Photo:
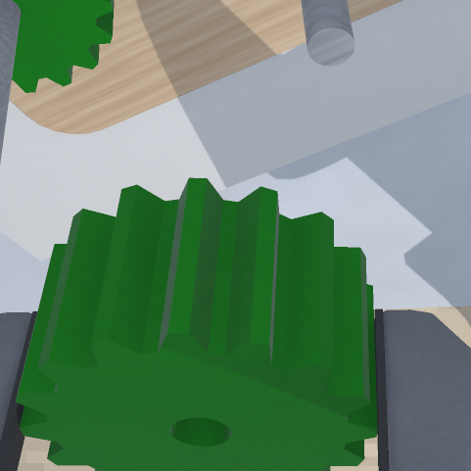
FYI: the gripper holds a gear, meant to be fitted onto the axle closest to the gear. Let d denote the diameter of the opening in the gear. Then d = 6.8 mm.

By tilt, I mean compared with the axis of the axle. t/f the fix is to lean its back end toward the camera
false

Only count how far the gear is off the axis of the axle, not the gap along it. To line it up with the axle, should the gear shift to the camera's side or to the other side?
the camera's side

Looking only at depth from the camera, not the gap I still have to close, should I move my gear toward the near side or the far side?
Toward the near side.

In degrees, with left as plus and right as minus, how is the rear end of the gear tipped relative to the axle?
+6°

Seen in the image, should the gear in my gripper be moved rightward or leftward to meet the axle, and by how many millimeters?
Rightward, 18 mm

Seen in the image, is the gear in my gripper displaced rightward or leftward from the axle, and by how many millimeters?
Leftward, 18 mm

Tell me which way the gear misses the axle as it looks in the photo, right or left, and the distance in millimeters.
Left, 18 millimeters
